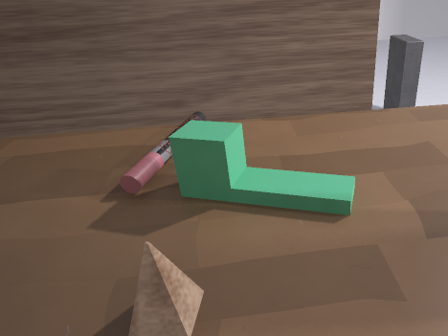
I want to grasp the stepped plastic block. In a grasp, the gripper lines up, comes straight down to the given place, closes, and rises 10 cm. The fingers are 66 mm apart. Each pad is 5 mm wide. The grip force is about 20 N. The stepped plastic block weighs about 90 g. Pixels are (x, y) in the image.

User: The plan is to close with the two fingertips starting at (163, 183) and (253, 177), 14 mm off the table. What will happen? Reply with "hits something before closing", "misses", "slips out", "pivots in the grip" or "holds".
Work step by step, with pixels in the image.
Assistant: Way in: clear.
The fingers overlap it by 35 mm from their tips.
Width at the pads: 44 mm
Once gripped, the pads press on it about 10° from head-on.
Weight: about 90 g
Center of mass: (238, 169), 28 mm horizontally from the middle of where it's gripped
The pads can hold that.
Answer: holds
